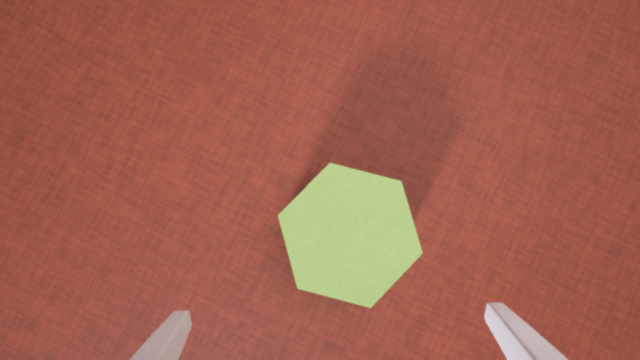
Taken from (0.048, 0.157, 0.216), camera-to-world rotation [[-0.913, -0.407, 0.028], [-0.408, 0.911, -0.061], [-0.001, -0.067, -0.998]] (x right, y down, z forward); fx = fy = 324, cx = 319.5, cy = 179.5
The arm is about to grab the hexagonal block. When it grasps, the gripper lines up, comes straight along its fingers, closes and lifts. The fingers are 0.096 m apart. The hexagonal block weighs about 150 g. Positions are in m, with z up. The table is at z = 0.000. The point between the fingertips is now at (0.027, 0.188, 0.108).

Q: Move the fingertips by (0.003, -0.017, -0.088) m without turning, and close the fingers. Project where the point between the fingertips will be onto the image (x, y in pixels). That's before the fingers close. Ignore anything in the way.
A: (337, 235)

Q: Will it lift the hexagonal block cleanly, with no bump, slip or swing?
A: Yes.

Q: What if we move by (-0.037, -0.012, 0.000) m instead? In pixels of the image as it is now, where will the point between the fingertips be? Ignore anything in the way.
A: (456, 327)

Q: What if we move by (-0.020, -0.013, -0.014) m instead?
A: (399, 290)

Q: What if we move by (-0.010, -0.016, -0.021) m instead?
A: (373, 267)

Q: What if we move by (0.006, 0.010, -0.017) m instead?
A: (311, 316)
